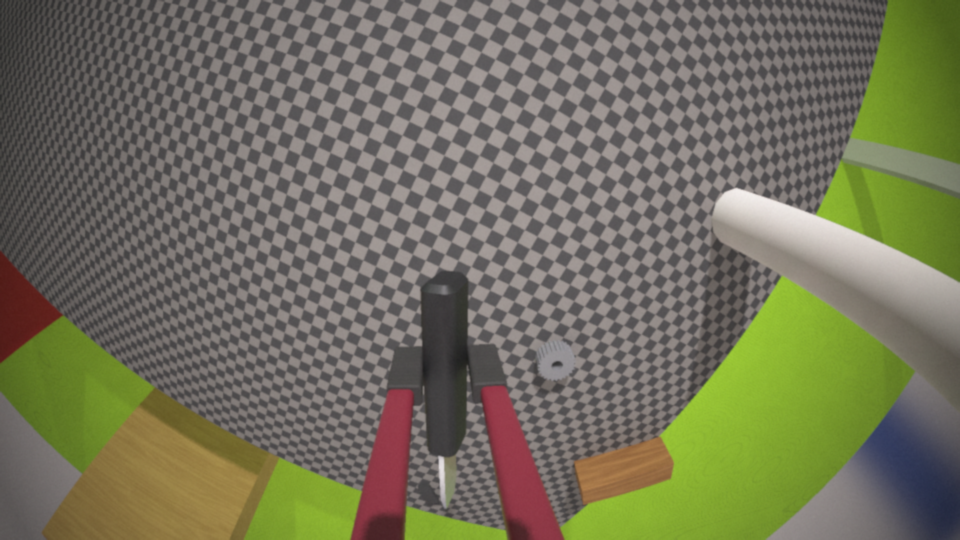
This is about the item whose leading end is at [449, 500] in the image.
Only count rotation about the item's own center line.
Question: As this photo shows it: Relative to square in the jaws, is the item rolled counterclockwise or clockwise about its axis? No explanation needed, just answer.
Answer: clockwise
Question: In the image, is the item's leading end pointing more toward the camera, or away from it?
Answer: away
